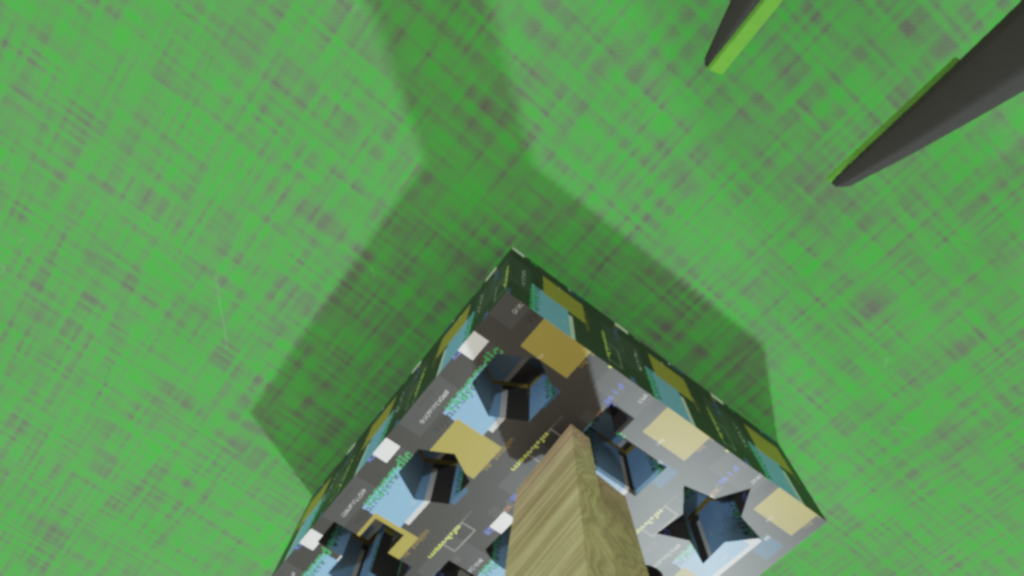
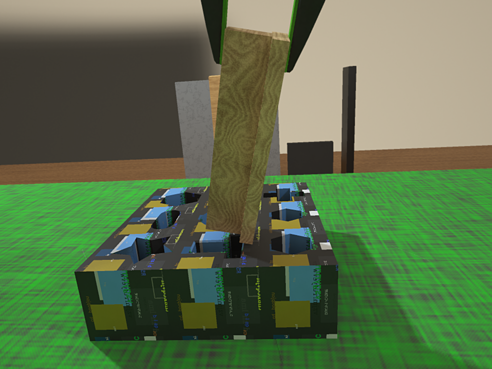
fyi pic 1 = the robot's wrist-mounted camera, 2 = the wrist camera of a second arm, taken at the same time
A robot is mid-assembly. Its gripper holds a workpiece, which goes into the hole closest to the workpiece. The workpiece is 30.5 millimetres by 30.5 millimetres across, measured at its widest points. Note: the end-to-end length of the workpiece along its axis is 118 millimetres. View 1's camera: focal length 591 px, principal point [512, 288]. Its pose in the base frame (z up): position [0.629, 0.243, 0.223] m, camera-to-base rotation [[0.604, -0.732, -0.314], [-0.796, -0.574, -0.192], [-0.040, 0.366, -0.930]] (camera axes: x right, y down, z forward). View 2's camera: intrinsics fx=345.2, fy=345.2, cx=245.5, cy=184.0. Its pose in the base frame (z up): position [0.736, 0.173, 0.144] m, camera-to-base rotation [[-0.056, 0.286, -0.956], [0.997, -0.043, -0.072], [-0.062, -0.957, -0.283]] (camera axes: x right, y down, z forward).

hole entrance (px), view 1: [616, 458]
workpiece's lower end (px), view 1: [578, 484]
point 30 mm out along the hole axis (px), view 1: [628, 519]
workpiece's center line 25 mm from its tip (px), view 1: [581, 516]
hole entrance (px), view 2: [217, 245]
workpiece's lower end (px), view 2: [230, 225]
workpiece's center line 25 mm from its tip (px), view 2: [235, 193]
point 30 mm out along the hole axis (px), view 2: [213, 200]
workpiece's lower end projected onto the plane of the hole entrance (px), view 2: [231, 236]
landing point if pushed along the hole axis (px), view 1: [576, 470]
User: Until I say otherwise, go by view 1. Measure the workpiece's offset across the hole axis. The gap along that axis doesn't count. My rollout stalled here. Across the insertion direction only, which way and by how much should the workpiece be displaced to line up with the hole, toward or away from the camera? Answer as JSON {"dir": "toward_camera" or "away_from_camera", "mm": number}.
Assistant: {"dir": "toward_camera", "mm": 3.3}
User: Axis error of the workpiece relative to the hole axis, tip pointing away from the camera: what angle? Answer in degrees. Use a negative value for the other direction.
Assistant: 18
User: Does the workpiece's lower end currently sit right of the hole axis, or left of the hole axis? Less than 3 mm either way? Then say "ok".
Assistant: left
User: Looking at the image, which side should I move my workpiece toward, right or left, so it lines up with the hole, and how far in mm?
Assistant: Right, 14.6 mm
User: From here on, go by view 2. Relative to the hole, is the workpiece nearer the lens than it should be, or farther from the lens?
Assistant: Farther
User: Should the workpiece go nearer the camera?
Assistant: Yes
